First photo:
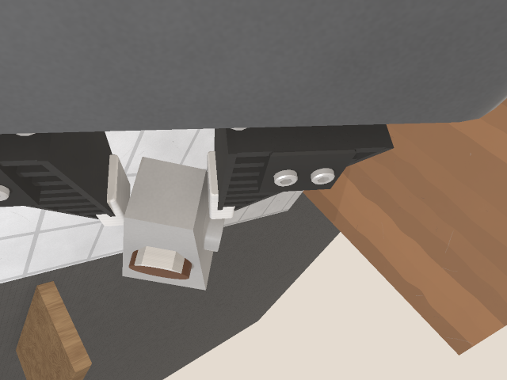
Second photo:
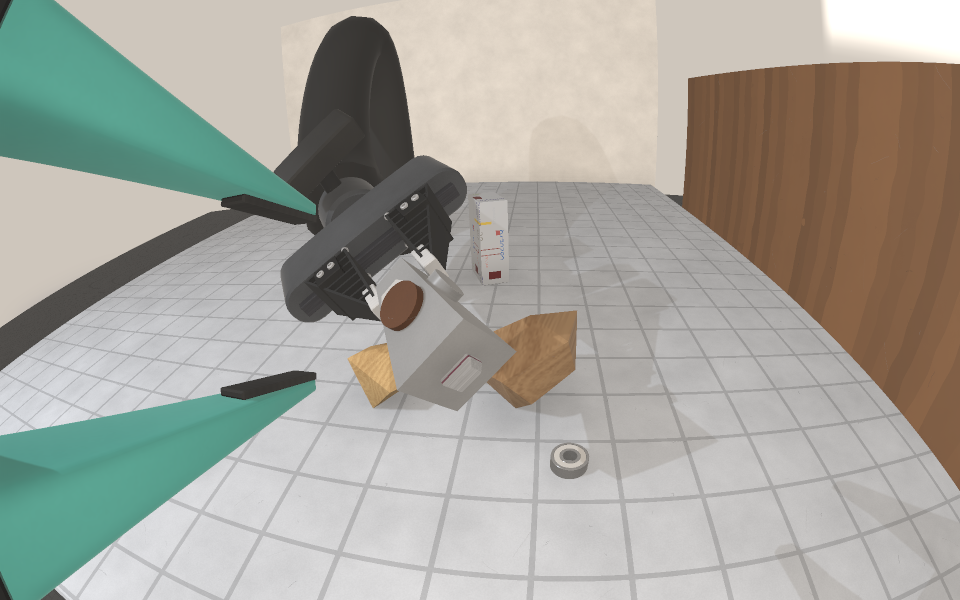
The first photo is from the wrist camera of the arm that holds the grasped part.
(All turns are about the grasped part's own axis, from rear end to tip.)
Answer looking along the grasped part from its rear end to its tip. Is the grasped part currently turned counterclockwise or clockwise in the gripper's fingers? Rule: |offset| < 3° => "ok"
Clockwise
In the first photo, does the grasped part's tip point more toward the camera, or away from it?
Away
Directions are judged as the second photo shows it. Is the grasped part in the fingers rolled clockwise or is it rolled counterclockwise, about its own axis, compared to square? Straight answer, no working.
Counterclockwise
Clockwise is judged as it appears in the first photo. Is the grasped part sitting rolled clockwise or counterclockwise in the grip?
Clockwise
